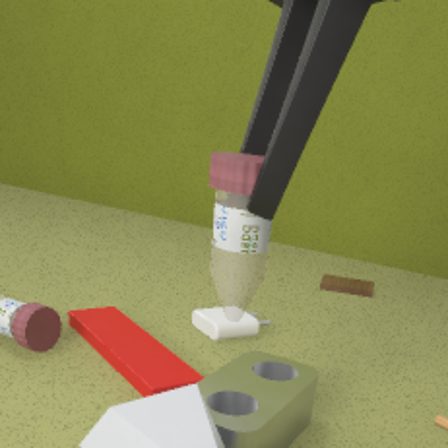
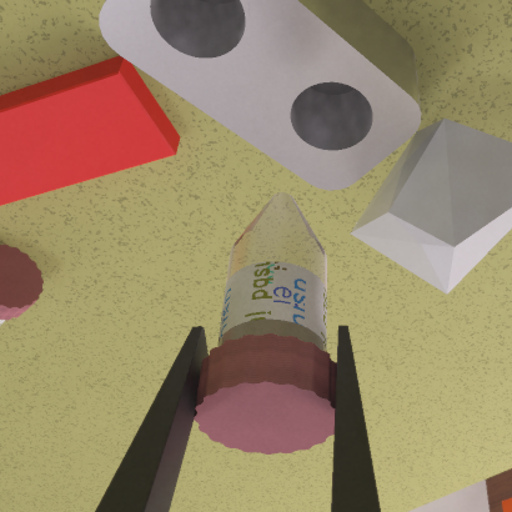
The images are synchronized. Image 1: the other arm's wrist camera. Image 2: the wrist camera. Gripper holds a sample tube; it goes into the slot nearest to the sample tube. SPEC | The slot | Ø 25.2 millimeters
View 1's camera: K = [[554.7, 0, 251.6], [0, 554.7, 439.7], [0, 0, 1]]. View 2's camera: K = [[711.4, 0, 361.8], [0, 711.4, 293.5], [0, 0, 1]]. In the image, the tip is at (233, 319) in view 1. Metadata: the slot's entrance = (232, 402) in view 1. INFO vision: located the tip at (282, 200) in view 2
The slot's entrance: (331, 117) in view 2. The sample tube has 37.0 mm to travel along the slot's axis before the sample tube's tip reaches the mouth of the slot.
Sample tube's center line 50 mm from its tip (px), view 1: (244, 204)
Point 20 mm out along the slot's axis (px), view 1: (236, 364)
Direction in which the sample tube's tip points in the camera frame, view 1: [-0.11, 0.84, 0.53]
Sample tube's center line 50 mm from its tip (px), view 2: (272, 352)
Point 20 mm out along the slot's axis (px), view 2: (330, 160)
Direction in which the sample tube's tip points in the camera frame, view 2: [-0.02, -0.77, 0.64]
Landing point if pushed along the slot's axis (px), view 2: (290, 117)
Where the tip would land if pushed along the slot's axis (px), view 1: (226, 390)

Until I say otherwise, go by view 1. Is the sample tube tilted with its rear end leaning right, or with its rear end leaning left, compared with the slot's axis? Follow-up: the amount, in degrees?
0 degrees

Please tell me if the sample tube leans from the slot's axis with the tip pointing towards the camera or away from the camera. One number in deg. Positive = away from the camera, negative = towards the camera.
1

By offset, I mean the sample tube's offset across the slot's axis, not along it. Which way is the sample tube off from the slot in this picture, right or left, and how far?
Left, 3.3 mm

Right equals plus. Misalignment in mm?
-3.3 mm

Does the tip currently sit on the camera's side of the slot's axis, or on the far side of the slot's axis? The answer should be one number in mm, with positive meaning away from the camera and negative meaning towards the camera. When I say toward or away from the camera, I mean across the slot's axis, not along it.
12.2

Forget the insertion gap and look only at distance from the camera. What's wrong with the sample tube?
Too far from the camera.

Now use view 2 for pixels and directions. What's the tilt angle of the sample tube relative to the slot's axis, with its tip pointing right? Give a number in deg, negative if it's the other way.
-1

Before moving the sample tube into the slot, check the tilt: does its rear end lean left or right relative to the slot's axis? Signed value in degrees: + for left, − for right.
-1
